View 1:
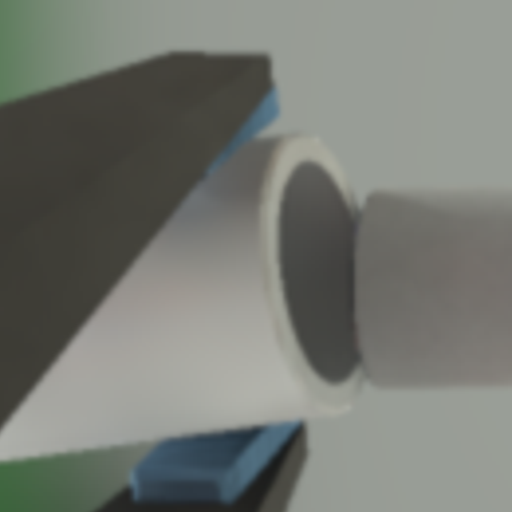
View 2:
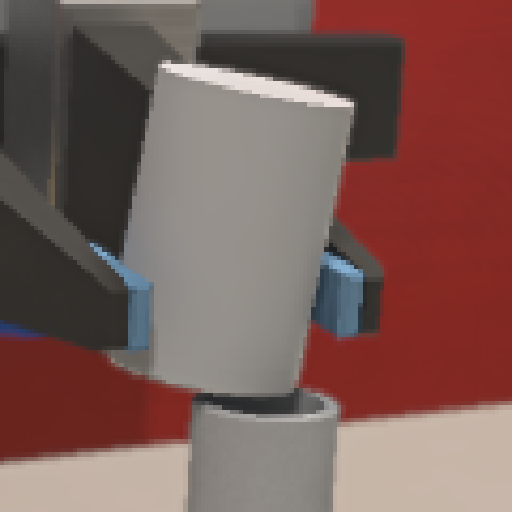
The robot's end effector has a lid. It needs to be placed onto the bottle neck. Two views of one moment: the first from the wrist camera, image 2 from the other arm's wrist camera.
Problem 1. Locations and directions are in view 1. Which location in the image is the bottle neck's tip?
(378, 289)
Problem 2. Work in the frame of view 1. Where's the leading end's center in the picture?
(323, 272)
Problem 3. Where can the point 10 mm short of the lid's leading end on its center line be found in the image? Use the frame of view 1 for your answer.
(162, 295)
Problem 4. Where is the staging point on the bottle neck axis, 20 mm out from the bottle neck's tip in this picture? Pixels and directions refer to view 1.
(57, 296)
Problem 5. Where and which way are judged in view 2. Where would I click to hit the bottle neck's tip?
(266, 400)
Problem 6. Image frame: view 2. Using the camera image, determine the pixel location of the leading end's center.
(199, 370)
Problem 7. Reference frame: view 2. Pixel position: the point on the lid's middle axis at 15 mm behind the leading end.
(233, 202)
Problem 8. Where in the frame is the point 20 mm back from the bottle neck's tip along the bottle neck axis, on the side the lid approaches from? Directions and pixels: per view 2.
(281, 168)
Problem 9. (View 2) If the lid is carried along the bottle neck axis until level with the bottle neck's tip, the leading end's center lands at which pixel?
(199, 384)
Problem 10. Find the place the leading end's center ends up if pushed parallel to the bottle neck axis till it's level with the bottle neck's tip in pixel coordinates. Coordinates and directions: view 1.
(344, 271)
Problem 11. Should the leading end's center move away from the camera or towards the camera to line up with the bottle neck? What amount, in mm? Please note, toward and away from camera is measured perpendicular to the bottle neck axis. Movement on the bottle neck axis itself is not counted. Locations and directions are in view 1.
7.2 mm away
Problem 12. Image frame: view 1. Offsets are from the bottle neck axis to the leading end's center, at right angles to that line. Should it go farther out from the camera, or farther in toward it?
Farther out from the camera, 7.2 mm.
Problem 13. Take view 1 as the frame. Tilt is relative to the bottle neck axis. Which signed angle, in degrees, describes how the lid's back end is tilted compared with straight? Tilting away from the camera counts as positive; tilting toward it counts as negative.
+4.4°
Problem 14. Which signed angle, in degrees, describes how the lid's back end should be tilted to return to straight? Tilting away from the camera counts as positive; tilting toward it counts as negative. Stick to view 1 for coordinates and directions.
-4.4°
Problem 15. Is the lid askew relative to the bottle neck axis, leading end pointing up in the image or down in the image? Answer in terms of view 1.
up
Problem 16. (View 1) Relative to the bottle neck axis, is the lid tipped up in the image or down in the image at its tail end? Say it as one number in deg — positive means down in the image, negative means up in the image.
6.6
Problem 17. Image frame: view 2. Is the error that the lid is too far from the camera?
Yes
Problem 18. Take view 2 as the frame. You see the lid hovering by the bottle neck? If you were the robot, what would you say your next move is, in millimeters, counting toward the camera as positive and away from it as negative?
+4.4 mm
